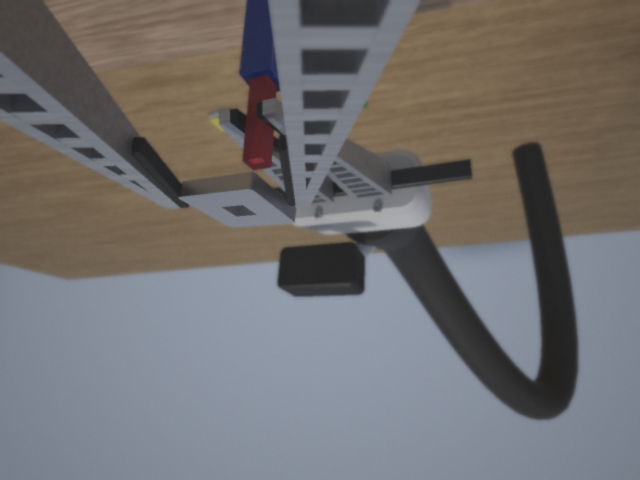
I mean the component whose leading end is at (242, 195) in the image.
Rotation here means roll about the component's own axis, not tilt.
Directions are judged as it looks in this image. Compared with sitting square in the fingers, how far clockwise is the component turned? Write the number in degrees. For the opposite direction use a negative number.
-25

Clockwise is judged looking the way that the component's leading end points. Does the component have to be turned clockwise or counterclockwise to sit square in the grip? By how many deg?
Clockwise, 25 degrees

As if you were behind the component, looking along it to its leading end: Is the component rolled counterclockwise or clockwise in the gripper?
Counterclockwise
